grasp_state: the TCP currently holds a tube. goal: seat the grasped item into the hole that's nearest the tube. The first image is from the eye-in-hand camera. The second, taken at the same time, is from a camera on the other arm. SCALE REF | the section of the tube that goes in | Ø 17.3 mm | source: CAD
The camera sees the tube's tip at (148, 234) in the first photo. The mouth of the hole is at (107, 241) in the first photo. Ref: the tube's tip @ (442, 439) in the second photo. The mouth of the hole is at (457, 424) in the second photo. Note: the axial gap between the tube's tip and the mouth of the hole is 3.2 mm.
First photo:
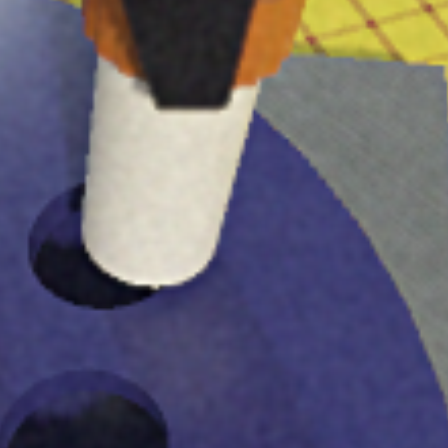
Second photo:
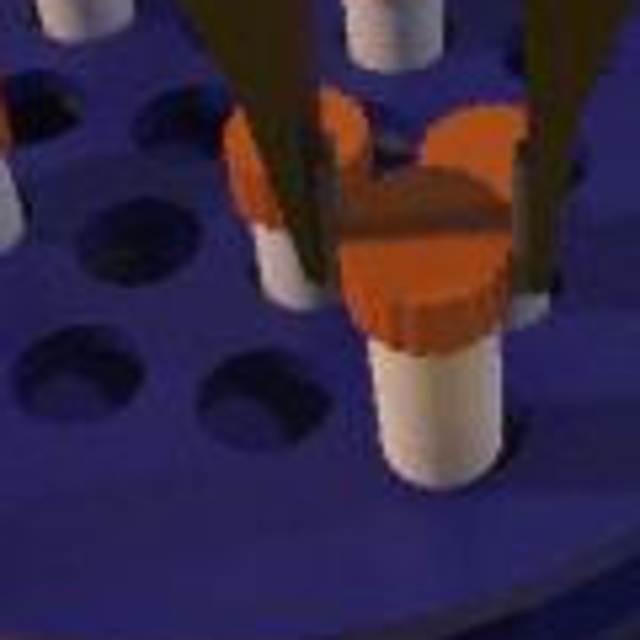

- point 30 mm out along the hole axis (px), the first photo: (84, 85)
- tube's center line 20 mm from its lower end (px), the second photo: (436, 363)
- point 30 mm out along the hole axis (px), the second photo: (450, 280)
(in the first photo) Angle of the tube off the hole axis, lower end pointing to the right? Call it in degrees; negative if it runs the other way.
-9.0
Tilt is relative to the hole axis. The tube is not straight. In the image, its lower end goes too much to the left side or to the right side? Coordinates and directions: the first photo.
left
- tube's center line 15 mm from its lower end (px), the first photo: (162, 159)
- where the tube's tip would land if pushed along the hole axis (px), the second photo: (443, 453)
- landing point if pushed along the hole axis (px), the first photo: (150, 248)
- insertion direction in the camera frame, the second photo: [0.05, 0.63, 0.78]
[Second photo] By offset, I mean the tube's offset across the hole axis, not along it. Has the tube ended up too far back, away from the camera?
No
